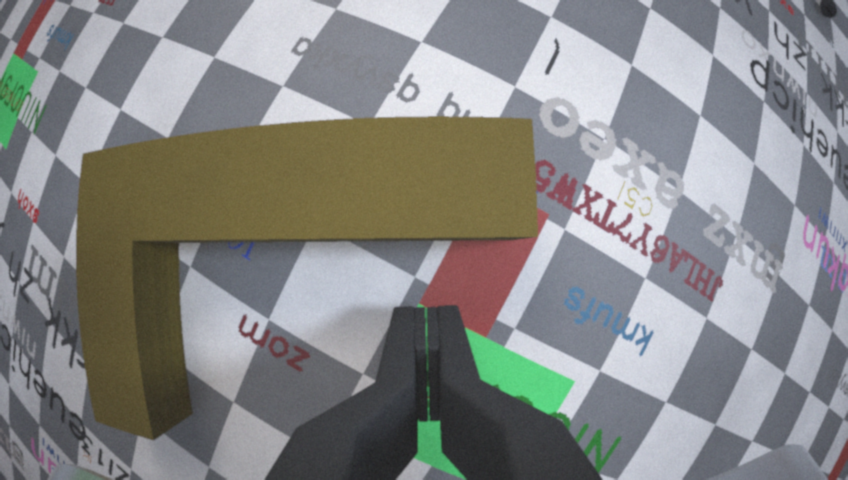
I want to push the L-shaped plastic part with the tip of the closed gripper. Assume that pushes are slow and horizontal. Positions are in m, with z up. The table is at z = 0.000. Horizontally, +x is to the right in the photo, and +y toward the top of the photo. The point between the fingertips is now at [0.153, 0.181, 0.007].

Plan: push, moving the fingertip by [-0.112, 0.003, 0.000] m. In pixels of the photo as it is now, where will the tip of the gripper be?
[88, 308]

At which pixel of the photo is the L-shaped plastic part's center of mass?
[217, 239]

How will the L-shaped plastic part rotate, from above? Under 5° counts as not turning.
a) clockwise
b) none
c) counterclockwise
a

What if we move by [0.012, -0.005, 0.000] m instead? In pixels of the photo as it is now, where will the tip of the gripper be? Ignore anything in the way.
[474, 362]

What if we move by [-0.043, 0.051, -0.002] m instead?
[267, 144]
